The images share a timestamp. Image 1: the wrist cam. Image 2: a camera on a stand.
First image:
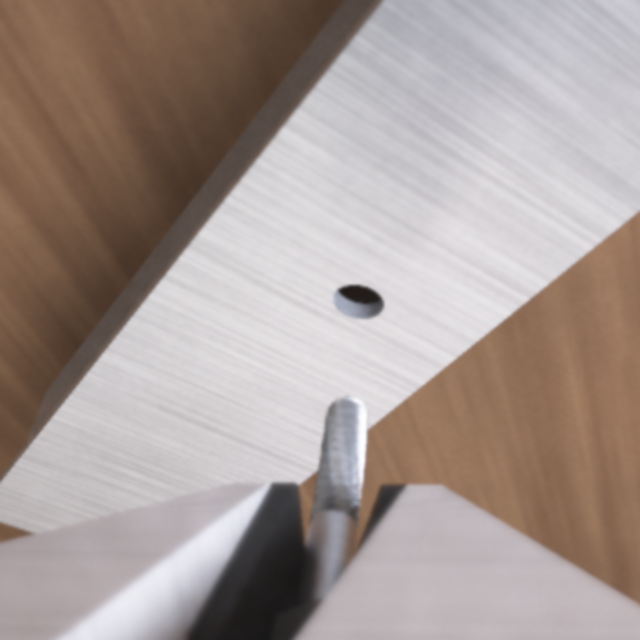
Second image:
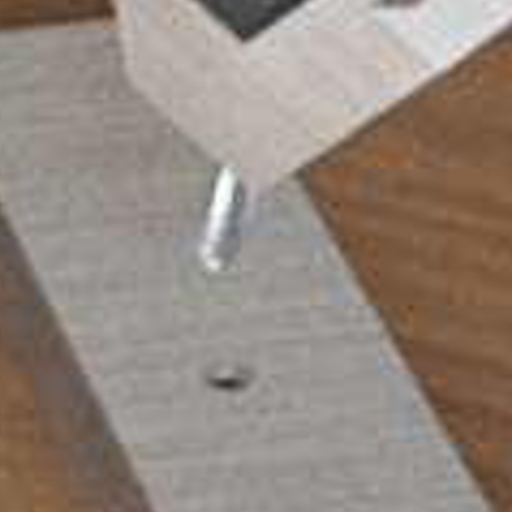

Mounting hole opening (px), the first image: (358, 302)
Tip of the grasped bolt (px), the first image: (347, 413)
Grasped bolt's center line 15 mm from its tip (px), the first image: (334, 514)
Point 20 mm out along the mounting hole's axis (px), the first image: (328, 467)
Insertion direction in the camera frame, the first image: [0.02, -0.79, 0.61]
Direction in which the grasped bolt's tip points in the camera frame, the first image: [-0.09, -0.53, 0.84]
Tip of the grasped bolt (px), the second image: (213, 253)
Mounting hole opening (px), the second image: (227, 374)
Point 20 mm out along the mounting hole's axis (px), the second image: (228, 189)
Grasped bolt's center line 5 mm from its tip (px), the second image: (224, 217)
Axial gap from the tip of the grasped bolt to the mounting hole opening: 12.9 mm
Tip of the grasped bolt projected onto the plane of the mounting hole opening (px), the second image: (212, 372)
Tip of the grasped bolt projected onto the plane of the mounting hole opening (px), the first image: (365, 310)

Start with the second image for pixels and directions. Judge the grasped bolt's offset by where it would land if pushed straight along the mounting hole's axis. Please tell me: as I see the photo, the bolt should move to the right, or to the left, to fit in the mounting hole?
To the right

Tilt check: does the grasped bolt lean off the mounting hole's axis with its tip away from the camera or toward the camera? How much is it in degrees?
Away, 17 degrees

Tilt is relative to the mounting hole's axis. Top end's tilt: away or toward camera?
toward

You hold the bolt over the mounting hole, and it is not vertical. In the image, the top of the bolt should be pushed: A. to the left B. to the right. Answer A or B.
A

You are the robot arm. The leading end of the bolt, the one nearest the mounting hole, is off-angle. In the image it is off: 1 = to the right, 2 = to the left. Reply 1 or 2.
2
